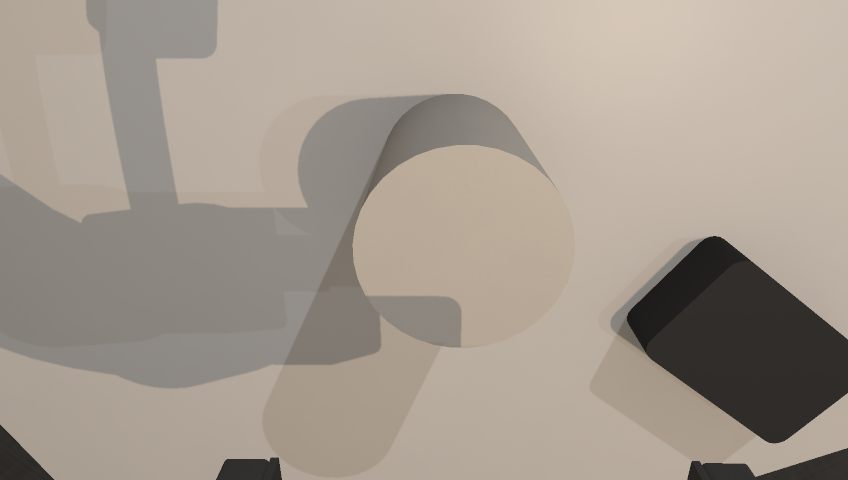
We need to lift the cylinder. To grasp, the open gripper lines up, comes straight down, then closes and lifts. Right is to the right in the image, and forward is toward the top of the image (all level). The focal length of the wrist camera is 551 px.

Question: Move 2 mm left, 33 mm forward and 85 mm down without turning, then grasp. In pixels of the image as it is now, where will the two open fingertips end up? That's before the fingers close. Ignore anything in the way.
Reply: (331, 199) and (591, 198)

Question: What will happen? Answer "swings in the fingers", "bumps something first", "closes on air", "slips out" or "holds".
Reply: holds

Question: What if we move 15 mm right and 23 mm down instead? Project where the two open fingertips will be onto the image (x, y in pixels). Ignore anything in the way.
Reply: (362, 404) and (707, 406)

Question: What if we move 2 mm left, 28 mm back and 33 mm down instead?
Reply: (312, 456) and (612, 459)

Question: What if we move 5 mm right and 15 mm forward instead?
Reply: (299, 417) and (726, 420)

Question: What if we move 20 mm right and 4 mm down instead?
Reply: (375, 459) and (769, 462)

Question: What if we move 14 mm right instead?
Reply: (348, 474) and (755, 478)

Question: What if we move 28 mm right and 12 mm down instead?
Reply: (414, 434) and (787, 437)
